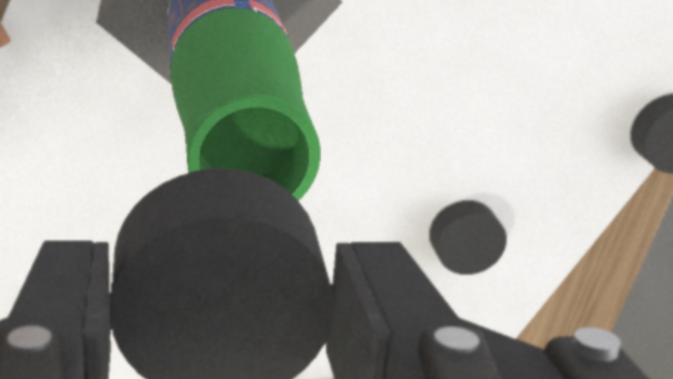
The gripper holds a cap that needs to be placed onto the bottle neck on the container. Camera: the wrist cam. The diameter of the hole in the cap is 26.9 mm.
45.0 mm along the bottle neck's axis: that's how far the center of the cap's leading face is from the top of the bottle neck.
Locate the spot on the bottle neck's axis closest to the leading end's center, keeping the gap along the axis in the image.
[280, 273]
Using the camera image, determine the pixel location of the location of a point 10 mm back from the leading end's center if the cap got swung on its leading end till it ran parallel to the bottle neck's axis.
[220, 293]
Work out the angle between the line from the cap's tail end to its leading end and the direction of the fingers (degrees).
6
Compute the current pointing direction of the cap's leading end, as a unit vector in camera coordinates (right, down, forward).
[0.00, -0.53, 0.85]
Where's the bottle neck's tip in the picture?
[254, 160]
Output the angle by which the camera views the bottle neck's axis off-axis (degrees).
23
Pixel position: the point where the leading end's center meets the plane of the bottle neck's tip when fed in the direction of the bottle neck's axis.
[202, 148]
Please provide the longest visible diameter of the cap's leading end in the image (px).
205
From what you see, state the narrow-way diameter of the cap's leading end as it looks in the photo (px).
173
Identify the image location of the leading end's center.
[216, 259]
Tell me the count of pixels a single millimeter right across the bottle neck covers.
5.1
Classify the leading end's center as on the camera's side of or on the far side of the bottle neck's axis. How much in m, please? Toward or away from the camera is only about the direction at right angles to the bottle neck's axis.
0.004 m to the camera's side
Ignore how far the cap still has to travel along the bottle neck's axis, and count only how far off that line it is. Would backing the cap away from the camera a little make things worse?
No
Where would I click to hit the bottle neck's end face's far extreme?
[263, 217]
